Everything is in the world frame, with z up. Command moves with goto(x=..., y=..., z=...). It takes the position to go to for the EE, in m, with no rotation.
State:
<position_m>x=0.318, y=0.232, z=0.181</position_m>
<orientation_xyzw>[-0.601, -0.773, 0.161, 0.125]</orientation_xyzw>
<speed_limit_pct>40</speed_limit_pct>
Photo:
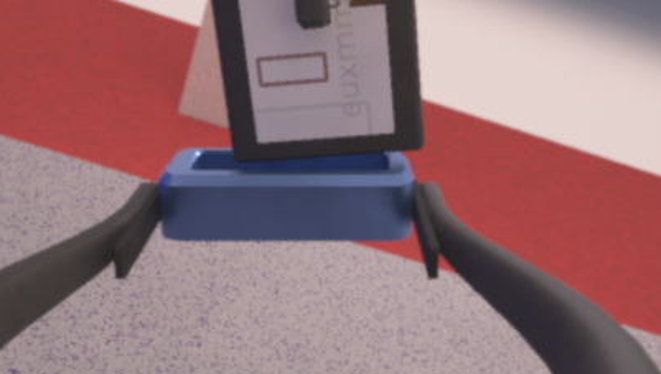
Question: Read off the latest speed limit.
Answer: 40%
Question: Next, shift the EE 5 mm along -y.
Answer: goto(x=0.318, y=0.227, z=0.181)
